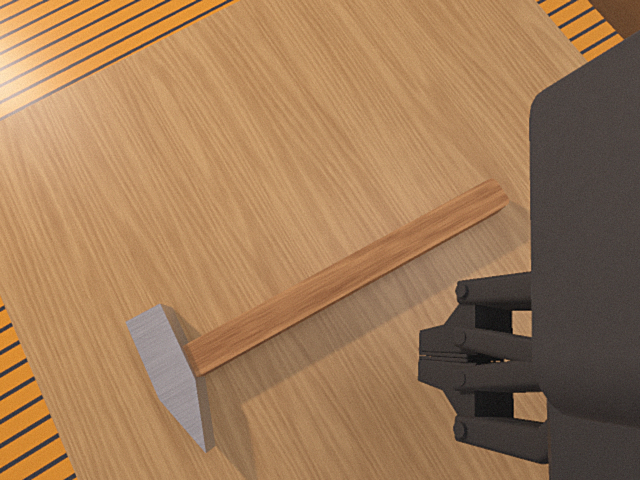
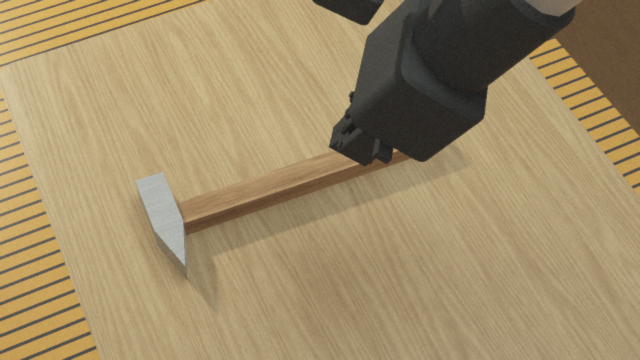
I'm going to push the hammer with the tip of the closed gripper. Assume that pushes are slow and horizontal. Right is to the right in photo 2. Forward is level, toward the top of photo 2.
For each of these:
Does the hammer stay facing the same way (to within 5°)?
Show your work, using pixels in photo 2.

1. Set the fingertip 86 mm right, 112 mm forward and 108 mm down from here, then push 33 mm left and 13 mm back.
Center of mass: (186, 212)
Path: (441, 117) to (402, 128)
Looking along the push, its line passes 18 mm right of the center of mass.
The fingertip meets that side 64° from head-on, so it slides along it, and the force ends up near the center of mass.
Answer: Yes.
